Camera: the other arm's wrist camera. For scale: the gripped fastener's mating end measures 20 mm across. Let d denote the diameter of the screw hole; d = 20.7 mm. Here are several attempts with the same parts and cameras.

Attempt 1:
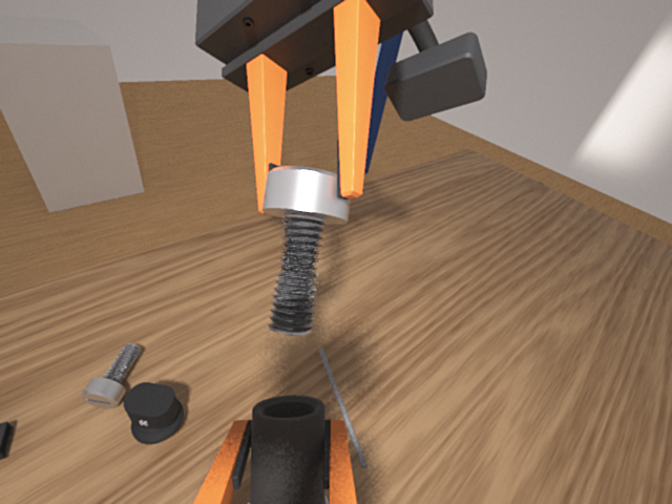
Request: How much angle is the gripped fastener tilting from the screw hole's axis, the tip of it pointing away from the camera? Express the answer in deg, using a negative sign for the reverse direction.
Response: 6
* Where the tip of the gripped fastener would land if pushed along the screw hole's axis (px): (289, 397)
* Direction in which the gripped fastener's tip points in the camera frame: [-0.13, 0.99, -0.03]

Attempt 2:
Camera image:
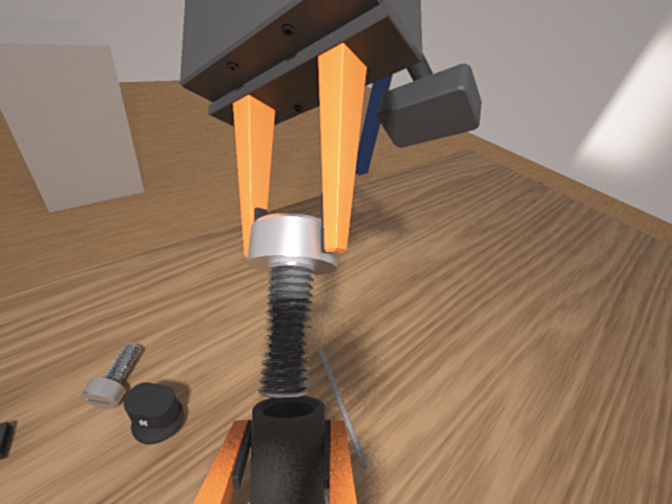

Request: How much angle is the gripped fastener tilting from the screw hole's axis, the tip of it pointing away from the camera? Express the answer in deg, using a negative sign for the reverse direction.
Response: -8
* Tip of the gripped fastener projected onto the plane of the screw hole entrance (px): (282, 410)
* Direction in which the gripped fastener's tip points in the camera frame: [-0.04, 0.96, -0.26]

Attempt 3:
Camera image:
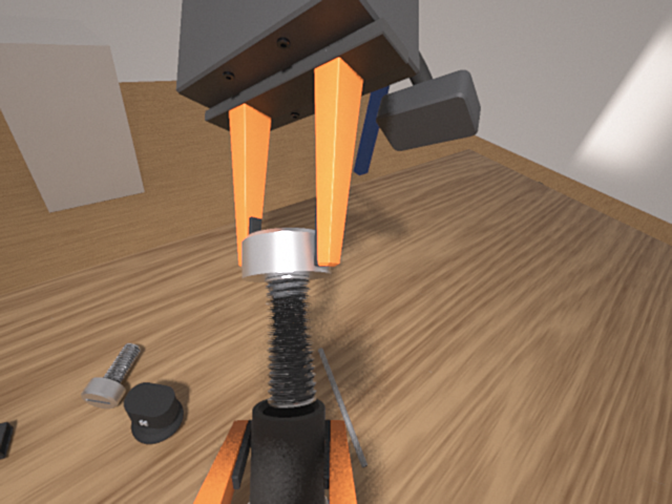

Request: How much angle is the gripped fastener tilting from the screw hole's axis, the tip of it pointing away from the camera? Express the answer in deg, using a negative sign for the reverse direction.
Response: -5
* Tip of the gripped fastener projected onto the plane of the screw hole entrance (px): (292, 404)
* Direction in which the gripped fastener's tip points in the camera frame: [0.07, 0.98, -0.19]

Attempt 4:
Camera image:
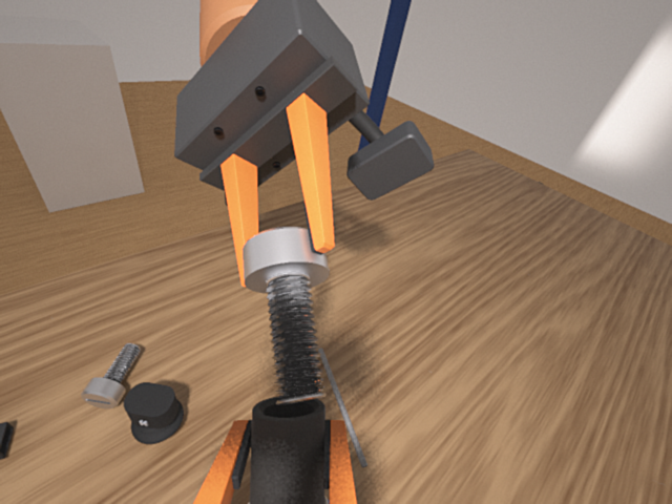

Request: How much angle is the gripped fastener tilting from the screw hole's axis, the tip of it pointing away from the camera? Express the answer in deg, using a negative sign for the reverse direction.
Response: -19
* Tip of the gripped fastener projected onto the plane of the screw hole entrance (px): (301, 410)
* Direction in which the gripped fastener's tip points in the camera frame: [0.17, 0.90, -0.41]
